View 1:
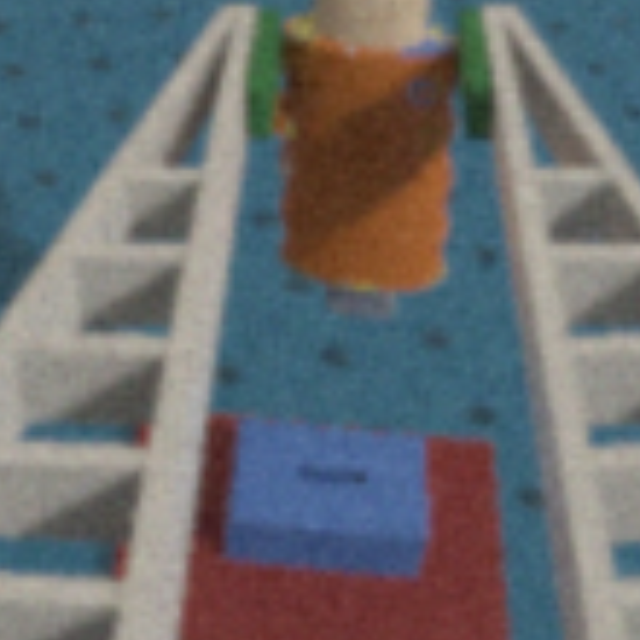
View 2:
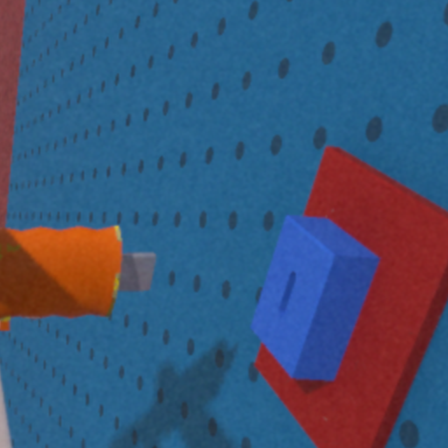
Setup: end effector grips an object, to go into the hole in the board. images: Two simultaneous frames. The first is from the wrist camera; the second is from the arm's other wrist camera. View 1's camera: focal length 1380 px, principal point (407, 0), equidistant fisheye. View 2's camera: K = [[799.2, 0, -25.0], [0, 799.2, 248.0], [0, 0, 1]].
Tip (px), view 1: (359, 312)
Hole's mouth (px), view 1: (331, 475)
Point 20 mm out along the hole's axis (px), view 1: (356, 344)
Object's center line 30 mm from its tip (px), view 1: (369, 57)
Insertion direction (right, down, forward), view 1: [-0.16, 0.86, 0.48]
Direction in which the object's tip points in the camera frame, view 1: [-0.05, 0.88, 0.48]
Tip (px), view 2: (152, 272)
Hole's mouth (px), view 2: (287, 294)
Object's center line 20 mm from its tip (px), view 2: (25, 274)
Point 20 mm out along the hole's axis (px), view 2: (164, 284)
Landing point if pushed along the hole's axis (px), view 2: (276, 282)
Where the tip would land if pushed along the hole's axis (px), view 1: (333, 448)
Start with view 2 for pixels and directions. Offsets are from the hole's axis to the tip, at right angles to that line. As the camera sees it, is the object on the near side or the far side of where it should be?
the far side
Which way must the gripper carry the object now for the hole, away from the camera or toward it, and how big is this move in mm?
Toward the camera, 3.5 mm.
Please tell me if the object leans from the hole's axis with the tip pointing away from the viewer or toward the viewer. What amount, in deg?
Toward, 3.2°
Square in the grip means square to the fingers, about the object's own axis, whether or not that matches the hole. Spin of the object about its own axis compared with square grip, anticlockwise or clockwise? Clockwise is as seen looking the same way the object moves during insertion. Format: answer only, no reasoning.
Clockwise
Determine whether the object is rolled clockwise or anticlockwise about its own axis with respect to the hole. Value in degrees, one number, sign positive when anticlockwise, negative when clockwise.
-8.7
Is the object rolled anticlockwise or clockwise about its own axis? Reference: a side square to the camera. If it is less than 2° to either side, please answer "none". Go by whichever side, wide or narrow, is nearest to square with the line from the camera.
Clockwise
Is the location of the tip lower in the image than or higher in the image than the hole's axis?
Higher
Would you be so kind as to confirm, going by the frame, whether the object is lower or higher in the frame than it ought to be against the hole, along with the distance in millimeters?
Higher, 1.8 mm
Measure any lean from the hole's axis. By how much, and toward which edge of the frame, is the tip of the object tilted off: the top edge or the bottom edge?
5.6° toward the top edge
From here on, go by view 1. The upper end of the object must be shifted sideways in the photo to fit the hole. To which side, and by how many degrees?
Right, 6.4°
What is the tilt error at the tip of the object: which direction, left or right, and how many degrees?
Right, 6.4°
